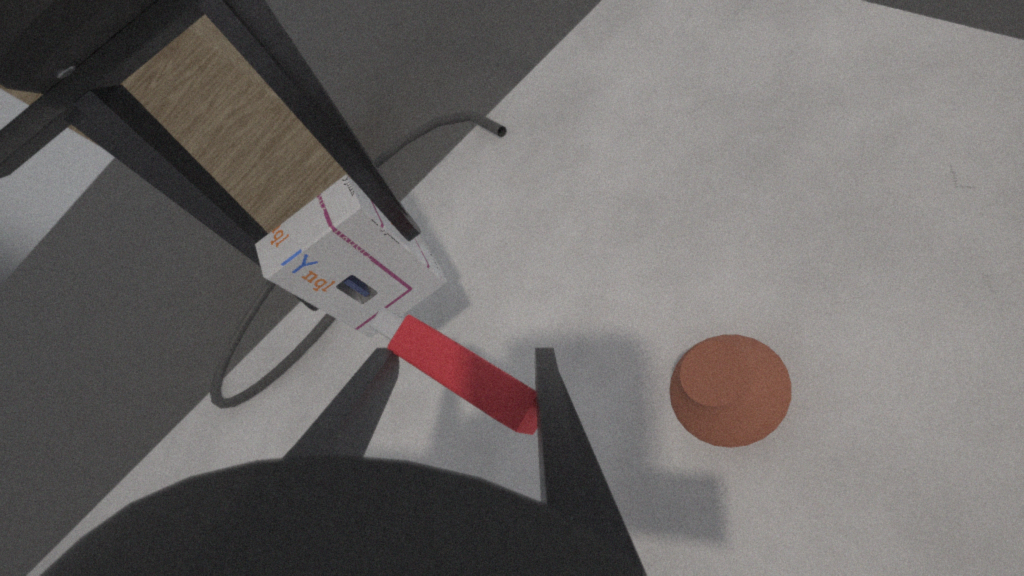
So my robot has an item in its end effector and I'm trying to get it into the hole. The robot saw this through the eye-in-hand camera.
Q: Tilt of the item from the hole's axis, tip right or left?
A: left

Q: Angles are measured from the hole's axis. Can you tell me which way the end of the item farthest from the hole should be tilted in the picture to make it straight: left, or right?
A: Left

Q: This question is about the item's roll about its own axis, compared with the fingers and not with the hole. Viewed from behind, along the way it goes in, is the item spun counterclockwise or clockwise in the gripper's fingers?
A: counterclockwise

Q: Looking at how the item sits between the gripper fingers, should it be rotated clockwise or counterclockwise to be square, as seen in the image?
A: Clockwise

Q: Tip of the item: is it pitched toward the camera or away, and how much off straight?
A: Toward, 2°

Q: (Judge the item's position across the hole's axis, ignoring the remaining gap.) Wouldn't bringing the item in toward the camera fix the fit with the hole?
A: No

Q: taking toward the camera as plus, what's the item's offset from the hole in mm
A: +14.0 mm

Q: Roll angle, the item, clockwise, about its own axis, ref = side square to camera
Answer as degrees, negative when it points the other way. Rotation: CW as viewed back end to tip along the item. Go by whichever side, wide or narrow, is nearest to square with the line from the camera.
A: -3

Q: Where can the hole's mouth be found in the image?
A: (357, 289)

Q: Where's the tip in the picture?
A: (387, 322)

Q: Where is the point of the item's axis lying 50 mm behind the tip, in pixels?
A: (530, 412)

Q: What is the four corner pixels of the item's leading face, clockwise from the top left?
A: (381, 305), (403, 318), (392, 337), (368, 326)

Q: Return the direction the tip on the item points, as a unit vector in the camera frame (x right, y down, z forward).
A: [-0.82, -0.44, 0.36]

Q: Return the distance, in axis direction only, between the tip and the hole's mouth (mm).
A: 28.3 mm

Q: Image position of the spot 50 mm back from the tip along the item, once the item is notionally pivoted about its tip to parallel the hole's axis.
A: (451, 476)

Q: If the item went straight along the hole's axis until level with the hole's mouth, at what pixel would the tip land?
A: (359, 257)
